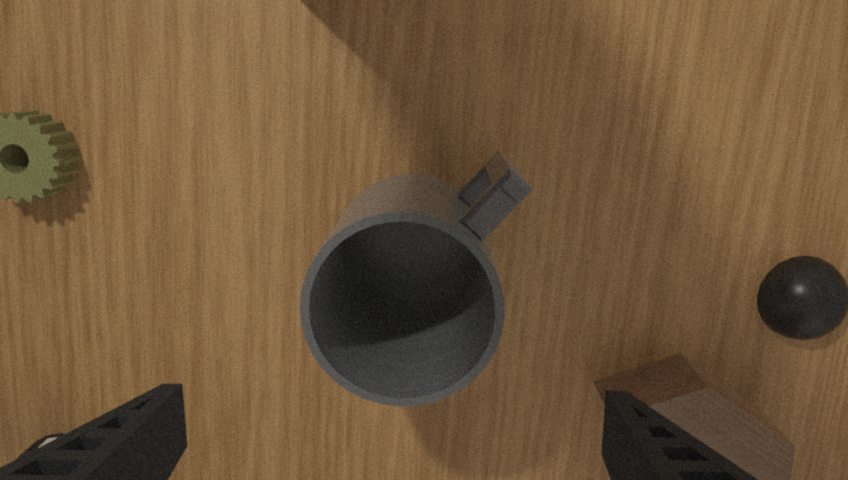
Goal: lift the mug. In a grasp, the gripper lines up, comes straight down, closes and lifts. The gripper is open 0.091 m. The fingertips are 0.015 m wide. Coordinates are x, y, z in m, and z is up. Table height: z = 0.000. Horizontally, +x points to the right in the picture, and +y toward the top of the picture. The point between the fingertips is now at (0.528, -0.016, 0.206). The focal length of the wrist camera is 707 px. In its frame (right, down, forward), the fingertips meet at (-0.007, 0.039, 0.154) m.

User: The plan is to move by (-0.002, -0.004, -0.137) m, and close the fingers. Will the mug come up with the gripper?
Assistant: Yes

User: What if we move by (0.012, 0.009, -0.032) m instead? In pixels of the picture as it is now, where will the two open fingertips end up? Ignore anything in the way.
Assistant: (271, 325) and (623, 329)

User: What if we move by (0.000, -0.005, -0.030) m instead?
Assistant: (227, 378) and (576, 383)

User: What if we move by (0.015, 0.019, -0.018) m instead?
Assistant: (266, 306) and (654, 311)

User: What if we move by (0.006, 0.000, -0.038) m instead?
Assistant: (257, 348) and (595, 353)
